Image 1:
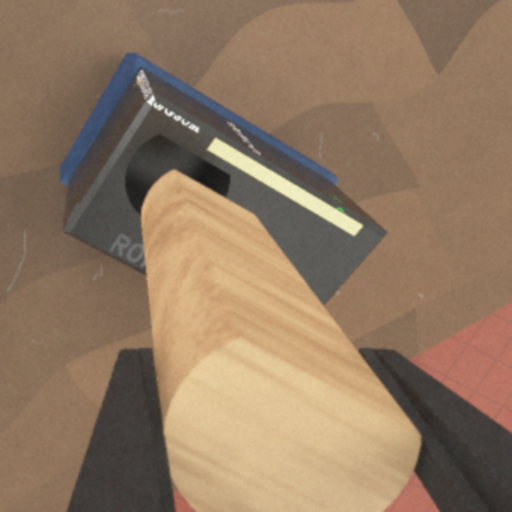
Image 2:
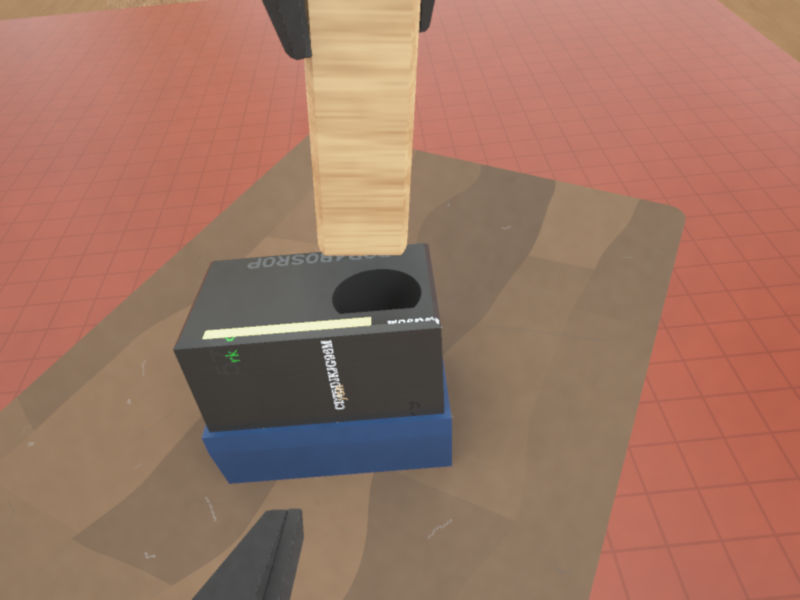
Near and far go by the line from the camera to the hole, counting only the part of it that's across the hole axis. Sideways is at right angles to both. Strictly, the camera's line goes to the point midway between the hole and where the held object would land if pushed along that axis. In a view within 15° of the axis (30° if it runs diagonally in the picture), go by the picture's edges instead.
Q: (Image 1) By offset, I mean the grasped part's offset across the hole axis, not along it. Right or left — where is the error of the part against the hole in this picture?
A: Right
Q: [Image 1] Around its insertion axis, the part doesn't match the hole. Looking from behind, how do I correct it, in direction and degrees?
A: Clockwise by 2°
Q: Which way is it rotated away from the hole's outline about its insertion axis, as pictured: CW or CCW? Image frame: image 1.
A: CCW
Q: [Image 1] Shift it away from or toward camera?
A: Toward
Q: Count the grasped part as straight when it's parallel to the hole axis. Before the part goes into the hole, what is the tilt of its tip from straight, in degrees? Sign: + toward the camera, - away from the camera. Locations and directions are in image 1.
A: -8°
